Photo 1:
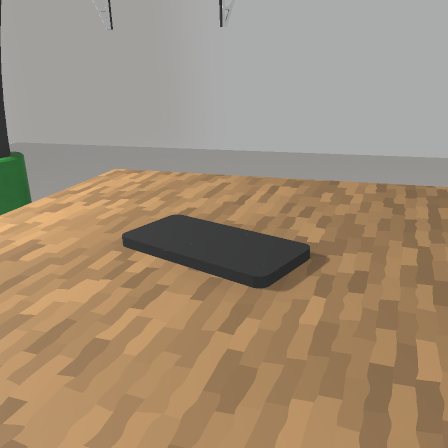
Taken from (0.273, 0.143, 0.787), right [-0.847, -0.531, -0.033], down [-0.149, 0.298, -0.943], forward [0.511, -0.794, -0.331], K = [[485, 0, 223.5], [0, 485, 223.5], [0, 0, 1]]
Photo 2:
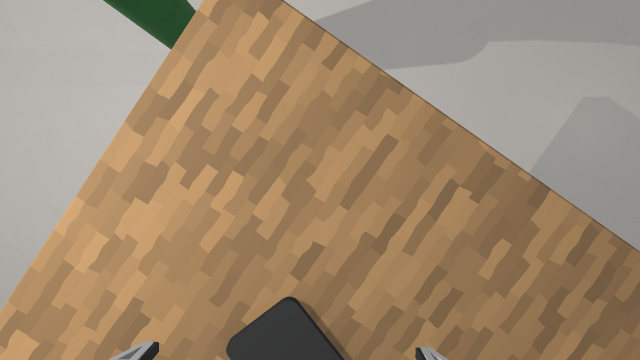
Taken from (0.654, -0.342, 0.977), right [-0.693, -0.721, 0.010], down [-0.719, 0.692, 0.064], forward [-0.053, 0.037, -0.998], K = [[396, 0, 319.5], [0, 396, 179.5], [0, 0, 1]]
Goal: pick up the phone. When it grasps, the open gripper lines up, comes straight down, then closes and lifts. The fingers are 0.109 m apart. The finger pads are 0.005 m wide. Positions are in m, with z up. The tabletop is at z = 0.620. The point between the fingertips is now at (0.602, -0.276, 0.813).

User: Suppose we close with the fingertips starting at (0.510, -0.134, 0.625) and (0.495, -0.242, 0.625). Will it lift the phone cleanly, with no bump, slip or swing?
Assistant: Yes.
